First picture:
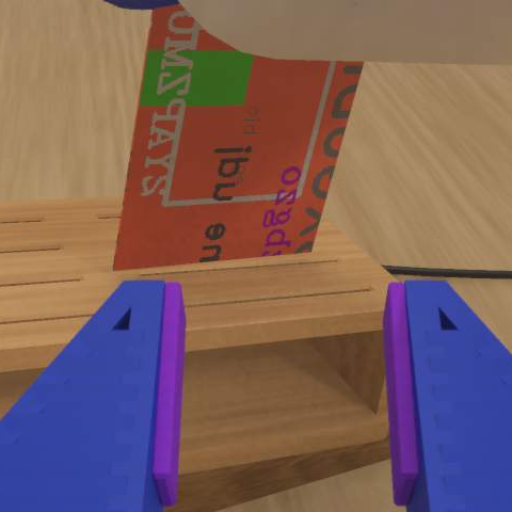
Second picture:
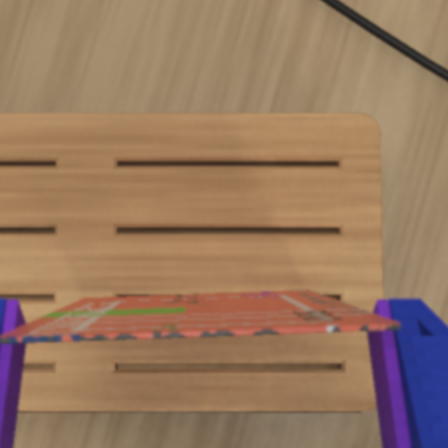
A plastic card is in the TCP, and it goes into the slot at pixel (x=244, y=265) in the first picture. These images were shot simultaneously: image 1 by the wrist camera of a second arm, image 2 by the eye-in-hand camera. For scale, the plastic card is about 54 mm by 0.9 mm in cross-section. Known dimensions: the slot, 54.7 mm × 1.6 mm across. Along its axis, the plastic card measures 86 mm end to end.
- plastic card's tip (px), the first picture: (216, 260)
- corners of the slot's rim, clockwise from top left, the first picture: (143, 271), (334, 257), (337, 260), (145, 274)
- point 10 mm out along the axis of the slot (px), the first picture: (250, 229)
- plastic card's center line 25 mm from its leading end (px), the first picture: (235, 172)
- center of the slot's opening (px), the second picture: (228, 297)
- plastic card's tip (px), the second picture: (196, 295)
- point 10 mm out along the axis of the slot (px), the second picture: (230, 293)
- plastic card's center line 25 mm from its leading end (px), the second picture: (196, 302)
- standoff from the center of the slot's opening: 1.8 mm
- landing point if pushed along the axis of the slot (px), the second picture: (196, 296)
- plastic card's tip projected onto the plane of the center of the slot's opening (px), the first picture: (215, 267)
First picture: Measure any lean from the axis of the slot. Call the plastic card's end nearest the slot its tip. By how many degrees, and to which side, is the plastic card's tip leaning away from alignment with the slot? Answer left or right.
4 degrees, left
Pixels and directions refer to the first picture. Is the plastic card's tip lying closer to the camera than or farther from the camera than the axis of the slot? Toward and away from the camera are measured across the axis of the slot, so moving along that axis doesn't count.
closer
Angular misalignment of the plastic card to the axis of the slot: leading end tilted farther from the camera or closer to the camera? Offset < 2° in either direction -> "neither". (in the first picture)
farther
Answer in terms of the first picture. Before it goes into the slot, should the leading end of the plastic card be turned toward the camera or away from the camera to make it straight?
toward
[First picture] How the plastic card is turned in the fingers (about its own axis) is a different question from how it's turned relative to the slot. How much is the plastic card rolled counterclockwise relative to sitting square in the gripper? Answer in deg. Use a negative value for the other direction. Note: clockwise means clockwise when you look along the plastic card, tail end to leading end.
2
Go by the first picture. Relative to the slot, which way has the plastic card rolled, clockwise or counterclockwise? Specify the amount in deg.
2° counterclockwise
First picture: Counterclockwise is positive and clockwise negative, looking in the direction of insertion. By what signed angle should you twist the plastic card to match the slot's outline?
-2°
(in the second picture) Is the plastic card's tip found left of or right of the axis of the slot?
left
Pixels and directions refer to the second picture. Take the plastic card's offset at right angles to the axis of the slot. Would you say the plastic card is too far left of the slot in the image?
Yes
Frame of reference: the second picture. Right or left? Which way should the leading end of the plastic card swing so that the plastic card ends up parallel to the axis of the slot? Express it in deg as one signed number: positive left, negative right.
0
